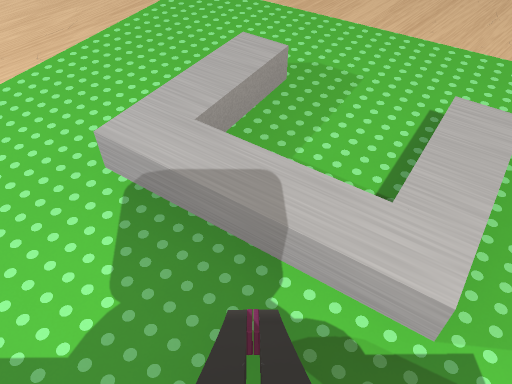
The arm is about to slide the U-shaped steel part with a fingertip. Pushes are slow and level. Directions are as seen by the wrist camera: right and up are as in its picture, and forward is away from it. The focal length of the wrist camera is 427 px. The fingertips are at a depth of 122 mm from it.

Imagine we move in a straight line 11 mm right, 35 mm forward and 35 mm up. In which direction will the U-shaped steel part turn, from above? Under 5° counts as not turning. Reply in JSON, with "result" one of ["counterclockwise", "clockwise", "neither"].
{"result": "neither"}
